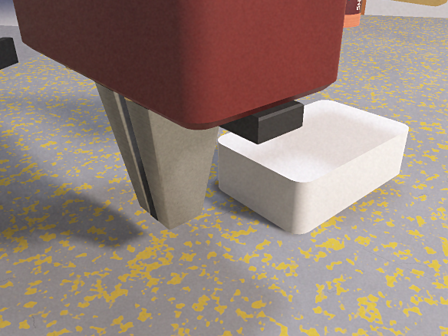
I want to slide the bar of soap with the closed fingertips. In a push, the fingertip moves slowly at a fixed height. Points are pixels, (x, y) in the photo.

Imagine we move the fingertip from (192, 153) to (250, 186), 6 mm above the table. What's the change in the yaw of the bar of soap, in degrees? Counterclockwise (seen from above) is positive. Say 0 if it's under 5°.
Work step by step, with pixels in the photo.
In the photo, it goes mostly right.
The center of mass is at (314, 155). Projected to the push's height, it's at (313, 165).
The push's line passes below the center of mass.
Pushing right, below the center of mass, turns it counterclockwise.
Answer: 29
